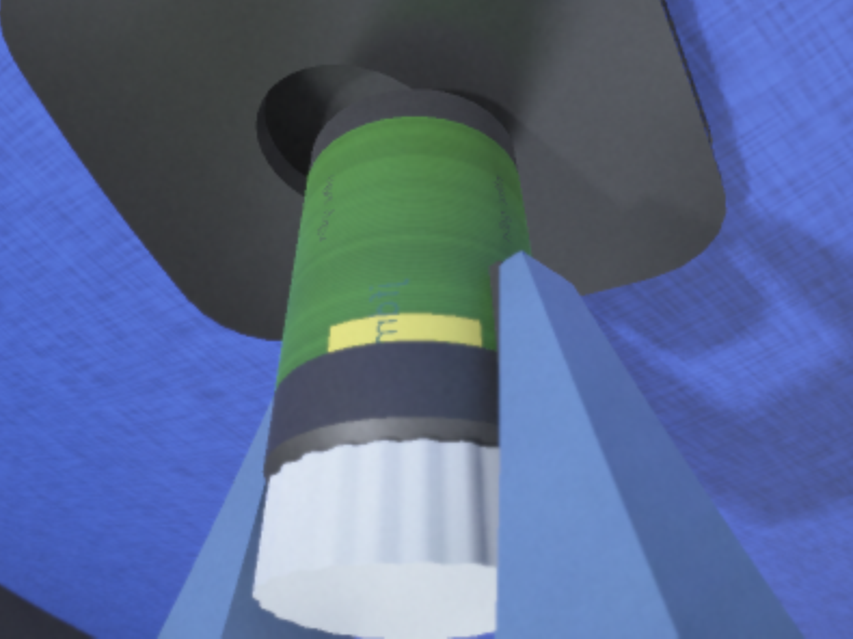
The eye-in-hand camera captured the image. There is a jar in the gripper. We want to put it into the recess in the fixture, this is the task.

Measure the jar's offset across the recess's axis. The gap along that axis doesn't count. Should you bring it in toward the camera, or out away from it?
Out away from it
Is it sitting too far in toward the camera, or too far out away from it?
Too far in toward the camera
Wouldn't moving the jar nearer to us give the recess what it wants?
No
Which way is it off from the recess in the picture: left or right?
Right
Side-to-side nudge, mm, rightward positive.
-9.4 mm
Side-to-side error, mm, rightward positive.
9.4 mm
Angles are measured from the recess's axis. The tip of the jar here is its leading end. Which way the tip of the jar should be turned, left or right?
It should be turned to the right.
